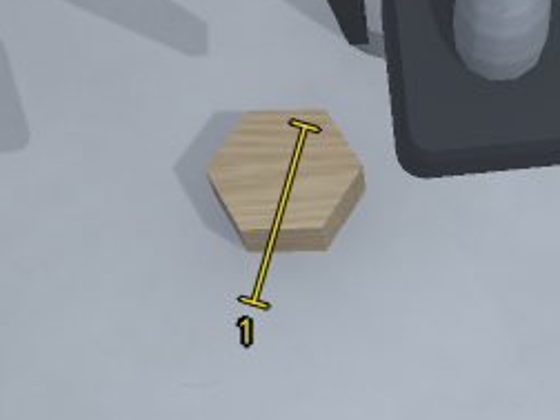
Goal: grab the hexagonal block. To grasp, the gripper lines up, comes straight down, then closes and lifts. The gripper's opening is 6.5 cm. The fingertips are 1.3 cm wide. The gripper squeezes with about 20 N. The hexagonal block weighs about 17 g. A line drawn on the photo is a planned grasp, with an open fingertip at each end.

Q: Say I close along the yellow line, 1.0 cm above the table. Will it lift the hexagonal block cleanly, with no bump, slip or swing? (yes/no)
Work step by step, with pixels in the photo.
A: Open fingertips: (253, 302) and (305, 126)
Way in: a finger hits the hexagonal block at (284, 112).
Answer: no
